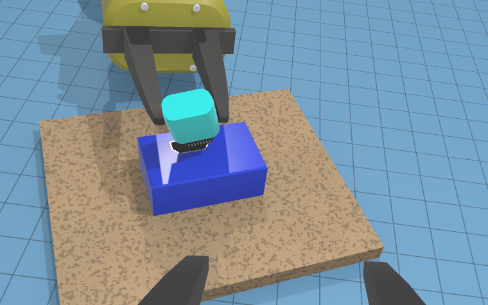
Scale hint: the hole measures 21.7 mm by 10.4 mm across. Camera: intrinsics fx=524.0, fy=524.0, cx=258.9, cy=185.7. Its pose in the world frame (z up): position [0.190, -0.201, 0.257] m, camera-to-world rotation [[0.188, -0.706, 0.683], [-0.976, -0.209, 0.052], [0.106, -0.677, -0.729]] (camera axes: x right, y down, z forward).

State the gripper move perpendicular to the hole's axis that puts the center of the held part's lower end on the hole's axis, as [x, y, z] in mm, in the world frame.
[-3.2, 4.3, 0.0]
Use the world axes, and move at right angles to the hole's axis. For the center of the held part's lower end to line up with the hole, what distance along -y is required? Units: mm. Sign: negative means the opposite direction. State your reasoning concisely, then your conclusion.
Move right ≈ -5.0 mm, along [0.26, -0.97, 0.00]
Move farther from the camera ≈ -2.0 mm, along [0.97, 0.26, 0.00]
y: -5.0 × -0.97 + -2.0 × 0.26 = 4.3 mm
Answer: -4.3
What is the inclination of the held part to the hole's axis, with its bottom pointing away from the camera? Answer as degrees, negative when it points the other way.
27
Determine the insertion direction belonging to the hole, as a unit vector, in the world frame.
[0.00, 0.00, -1.00]
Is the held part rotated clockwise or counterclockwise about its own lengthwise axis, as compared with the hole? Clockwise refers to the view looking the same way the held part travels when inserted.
Clockwise
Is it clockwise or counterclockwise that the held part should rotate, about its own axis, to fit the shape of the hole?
Counterclockwise
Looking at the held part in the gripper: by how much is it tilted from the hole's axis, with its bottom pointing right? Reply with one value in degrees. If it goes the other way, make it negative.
8
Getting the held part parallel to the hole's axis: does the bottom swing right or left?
Left
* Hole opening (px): (190, 145)
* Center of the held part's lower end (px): (198, 137)
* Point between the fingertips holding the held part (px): (192, 121)
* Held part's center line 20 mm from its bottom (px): (193, 124)
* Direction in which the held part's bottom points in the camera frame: [0.02, 0.27, 0.96]
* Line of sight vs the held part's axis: 23°
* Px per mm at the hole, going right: 1.6
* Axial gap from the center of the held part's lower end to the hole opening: 5.2 mm
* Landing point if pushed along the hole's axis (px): (198, 143)
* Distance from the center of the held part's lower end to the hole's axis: 5.3 mm
